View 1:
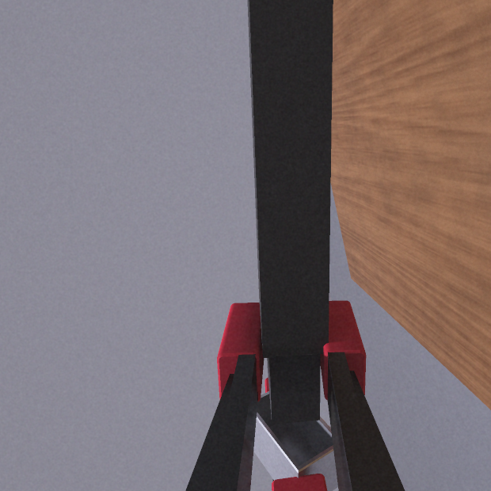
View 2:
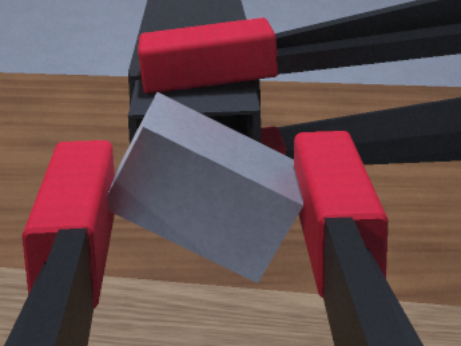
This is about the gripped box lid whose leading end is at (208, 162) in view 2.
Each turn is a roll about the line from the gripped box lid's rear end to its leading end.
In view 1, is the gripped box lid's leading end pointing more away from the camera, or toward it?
toward
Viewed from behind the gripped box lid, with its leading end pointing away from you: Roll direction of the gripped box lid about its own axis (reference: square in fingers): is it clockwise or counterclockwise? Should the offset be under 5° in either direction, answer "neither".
clockwise
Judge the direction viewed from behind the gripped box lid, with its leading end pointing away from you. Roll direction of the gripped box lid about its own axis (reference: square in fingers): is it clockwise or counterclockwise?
clockwise
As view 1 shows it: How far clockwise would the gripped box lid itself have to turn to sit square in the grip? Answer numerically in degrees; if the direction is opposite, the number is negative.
28
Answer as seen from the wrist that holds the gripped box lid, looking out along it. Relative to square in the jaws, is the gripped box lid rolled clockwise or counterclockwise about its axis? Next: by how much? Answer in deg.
clockwise, 28°
